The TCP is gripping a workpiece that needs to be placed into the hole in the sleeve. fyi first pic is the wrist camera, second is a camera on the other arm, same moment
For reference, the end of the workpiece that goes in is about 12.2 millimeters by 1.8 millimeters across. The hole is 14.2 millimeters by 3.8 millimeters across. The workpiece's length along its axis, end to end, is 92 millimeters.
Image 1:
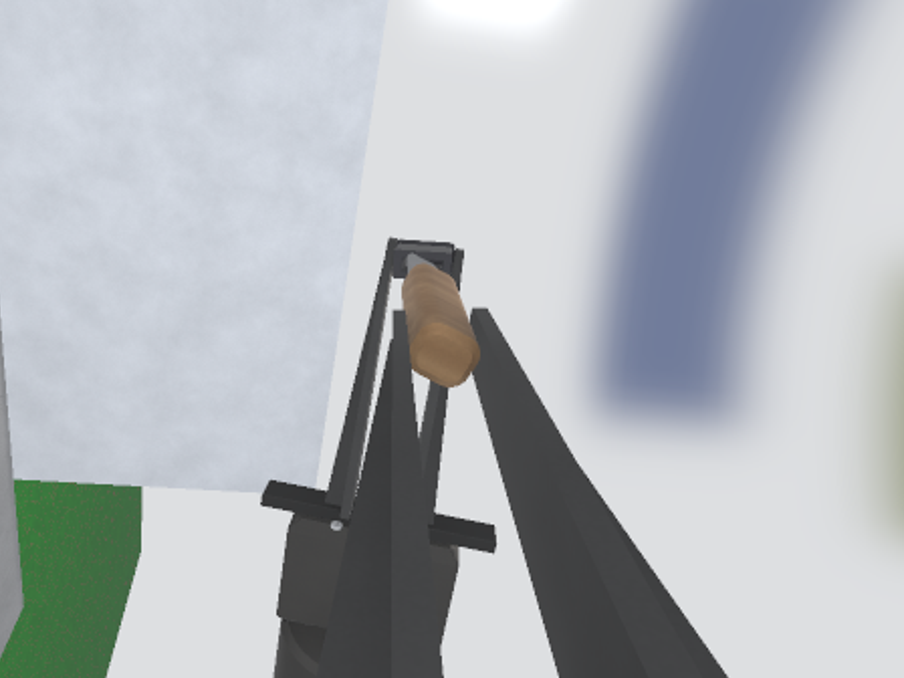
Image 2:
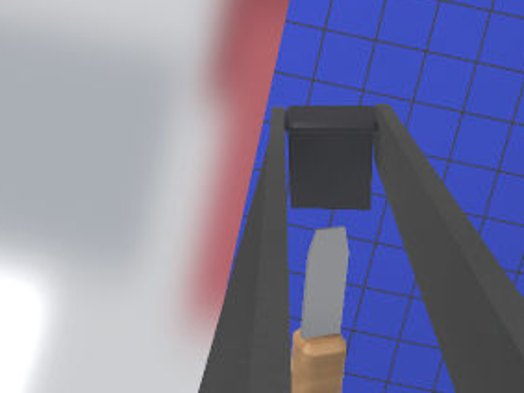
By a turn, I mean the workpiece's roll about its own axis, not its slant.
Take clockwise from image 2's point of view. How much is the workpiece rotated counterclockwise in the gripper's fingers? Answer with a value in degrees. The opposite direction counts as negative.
30
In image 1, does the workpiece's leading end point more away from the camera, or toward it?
Away
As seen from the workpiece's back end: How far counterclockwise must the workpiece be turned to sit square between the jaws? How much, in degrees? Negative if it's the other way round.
30
